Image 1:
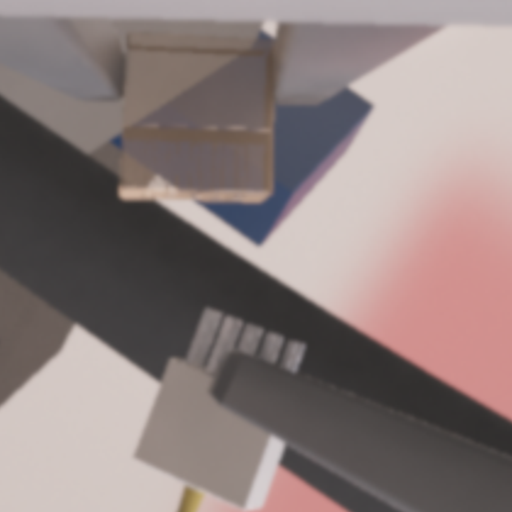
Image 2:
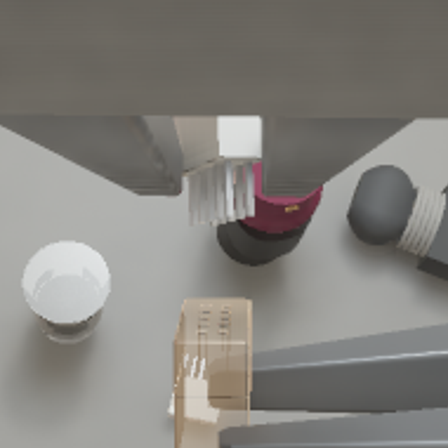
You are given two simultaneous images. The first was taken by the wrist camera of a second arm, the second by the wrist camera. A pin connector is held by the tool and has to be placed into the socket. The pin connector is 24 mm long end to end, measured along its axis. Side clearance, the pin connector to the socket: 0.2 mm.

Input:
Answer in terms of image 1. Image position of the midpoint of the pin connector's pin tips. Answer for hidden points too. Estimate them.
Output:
(255, 326)
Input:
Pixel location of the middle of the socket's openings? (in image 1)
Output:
(194, 196)
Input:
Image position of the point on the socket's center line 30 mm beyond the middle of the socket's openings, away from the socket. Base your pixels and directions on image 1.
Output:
(188, 399)
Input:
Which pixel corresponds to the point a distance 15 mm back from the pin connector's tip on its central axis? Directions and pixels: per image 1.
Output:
(218, 424)
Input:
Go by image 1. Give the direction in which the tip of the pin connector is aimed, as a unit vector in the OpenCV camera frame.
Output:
[0.35, -0.92, 0.19]
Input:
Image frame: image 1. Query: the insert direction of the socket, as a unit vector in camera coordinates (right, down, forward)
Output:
[0.01, -0.98, 0.21]
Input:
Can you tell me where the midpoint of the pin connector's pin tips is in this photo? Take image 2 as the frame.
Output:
(221, 221)
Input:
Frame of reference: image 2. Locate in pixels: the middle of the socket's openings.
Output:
(214, 318)
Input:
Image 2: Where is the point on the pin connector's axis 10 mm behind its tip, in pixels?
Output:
(218, 158)
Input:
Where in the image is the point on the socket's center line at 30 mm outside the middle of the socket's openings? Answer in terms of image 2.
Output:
(214, 144)
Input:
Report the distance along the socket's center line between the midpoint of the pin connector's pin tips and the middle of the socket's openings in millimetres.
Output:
19 mm
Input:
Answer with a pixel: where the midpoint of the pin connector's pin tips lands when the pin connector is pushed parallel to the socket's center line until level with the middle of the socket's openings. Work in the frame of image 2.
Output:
(221, 337)
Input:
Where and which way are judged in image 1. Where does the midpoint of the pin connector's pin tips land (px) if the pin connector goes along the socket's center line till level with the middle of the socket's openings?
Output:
(257, 196)
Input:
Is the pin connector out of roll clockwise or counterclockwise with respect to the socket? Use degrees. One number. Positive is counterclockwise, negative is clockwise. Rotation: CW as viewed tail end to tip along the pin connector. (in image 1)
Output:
+27
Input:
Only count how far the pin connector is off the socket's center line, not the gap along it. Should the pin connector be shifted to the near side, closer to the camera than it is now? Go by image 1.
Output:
No
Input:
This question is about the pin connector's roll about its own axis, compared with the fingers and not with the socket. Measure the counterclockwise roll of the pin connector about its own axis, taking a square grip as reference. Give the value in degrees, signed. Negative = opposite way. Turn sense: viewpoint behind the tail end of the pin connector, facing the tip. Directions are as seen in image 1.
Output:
+26
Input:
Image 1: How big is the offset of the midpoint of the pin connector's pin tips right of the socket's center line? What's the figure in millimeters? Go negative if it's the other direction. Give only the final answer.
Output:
+10
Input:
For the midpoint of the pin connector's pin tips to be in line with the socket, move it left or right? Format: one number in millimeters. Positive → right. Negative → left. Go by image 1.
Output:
-10
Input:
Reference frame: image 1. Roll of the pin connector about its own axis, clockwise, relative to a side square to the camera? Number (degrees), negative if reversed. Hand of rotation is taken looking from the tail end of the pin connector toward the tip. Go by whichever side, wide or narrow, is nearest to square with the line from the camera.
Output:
-19
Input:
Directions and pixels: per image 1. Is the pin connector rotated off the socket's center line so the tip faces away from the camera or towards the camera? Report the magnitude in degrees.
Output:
1° towards
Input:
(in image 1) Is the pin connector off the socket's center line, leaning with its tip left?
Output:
No
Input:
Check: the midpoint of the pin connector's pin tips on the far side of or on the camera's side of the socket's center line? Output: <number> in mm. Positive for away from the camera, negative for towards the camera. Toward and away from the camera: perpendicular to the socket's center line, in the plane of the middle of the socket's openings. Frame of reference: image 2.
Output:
-10
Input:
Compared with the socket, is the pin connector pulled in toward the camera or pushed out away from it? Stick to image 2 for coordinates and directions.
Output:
Pulled in
